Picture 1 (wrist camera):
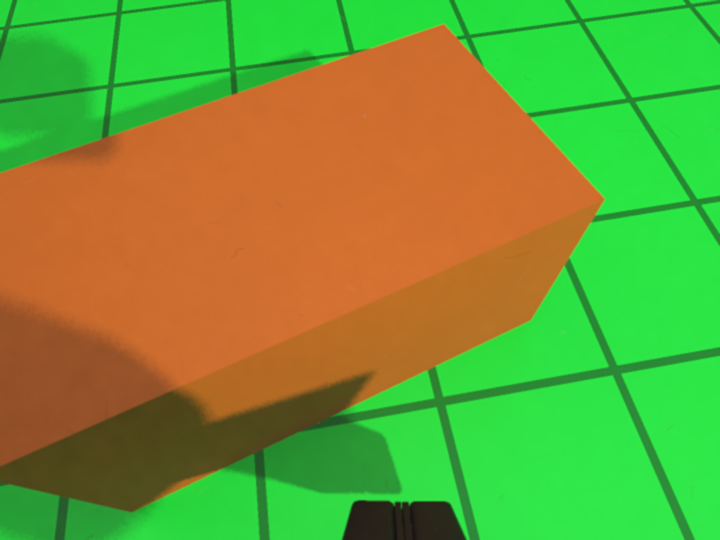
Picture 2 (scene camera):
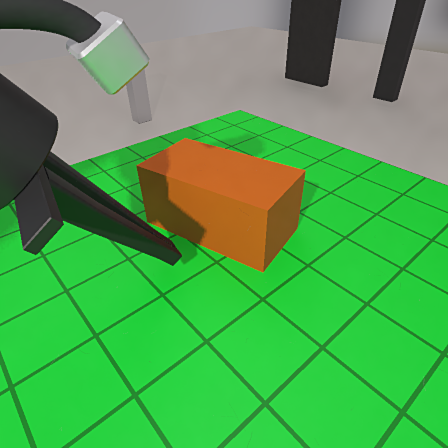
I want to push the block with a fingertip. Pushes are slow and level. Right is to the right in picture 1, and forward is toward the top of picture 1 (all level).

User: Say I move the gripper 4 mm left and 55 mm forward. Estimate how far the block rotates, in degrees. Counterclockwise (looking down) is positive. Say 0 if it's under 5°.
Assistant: 19

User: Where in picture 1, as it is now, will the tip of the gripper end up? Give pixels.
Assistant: (377, 299)
